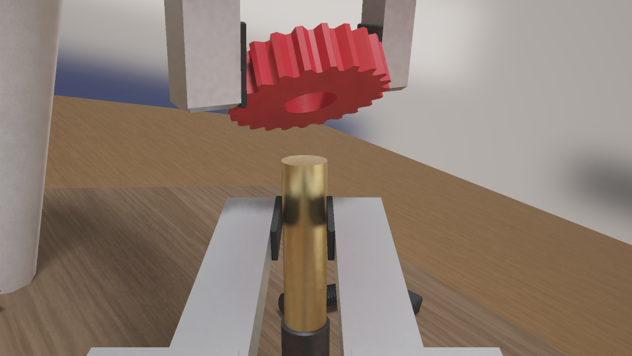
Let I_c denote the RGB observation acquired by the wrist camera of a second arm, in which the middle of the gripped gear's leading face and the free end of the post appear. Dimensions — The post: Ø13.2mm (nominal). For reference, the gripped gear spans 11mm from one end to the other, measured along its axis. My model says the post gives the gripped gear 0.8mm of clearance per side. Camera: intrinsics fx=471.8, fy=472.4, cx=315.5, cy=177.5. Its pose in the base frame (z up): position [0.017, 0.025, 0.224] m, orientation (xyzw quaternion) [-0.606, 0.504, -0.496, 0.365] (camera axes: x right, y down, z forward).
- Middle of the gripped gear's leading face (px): (310, 102)
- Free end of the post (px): (304, 160)
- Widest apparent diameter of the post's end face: 46 px
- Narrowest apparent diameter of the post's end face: 11 px
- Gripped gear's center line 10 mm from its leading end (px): (303, 69)
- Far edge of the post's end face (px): (304, 155)
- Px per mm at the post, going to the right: 3.5
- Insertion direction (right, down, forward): [0.00, 0.96, 0.27]
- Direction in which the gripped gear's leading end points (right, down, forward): [0.20, 0.96, -0.17]
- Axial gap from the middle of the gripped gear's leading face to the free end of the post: 16.3 mm
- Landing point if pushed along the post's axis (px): (310, 161)

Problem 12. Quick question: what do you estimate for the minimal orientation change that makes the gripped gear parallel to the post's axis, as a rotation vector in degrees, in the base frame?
[12, -25, 6]

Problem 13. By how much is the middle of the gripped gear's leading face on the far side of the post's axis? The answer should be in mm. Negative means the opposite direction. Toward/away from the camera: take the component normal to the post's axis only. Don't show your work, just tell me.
-1.3

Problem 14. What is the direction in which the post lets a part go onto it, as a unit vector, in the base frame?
[0.02, -0.23, -0.97]

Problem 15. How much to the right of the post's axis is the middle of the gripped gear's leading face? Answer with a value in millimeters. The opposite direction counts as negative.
1.8

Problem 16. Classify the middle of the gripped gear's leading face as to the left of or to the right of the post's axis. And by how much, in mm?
Right, 1.8 mm

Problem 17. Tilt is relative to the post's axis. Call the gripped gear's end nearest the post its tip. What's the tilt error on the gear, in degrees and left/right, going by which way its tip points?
11° right

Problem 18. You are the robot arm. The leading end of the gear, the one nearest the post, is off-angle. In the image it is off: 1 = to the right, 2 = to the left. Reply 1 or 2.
1

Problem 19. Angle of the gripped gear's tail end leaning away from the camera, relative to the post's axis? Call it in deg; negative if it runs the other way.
26

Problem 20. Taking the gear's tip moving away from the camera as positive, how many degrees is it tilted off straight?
-26°

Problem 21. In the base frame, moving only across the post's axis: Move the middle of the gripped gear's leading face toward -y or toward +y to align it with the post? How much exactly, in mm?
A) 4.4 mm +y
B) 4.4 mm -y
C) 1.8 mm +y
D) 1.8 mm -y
C
